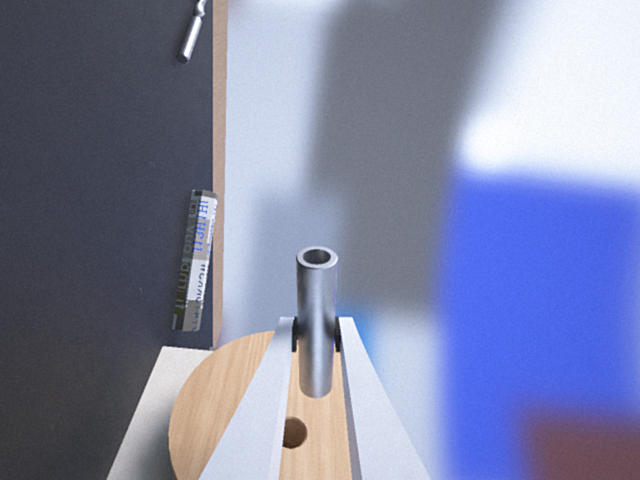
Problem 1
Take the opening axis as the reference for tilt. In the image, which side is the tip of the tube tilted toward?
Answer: Right
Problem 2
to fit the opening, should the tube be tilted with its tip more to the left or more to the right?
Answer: left
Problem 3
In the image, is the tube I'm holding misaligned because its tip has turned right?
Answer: Yes
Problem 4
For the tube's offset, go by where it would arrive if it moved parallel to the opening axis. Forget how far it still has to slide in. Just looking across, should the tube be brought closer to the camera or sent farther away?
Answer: closer
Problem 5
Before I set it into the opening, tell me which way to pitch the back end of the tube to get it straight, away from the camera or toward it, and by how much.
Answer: Toward the camera by 2°
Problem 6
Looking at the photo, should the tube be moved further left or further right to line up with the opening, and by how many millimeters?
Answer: Further left, 6.3 mm
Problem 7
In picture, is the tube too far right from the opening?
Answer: Yes
